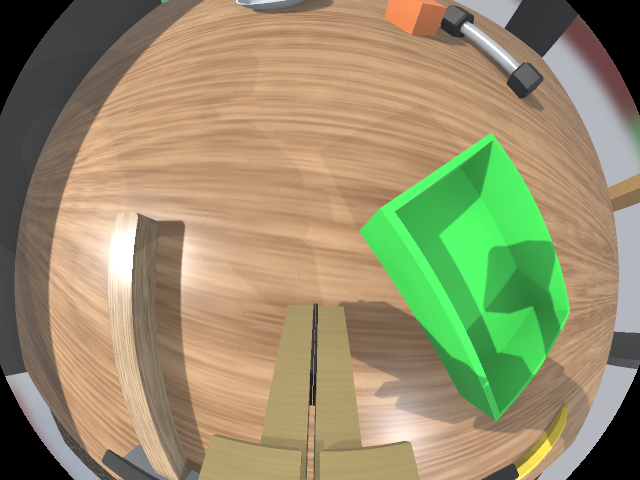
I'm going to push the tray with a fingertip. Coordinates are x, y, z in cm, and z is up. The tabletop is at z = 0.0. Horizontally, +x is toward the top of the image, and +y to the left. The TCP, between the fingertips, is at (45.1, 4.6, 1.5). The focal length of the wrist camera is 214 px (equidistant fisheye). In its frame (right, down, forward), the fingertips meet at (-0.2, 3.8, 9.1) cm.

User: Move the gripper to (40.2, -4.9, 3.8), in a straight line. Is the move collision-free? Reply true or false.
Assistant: false

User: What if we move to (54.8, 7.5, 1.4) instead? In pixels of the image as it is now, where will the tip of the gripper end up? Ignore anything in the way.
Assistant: (264, 137)
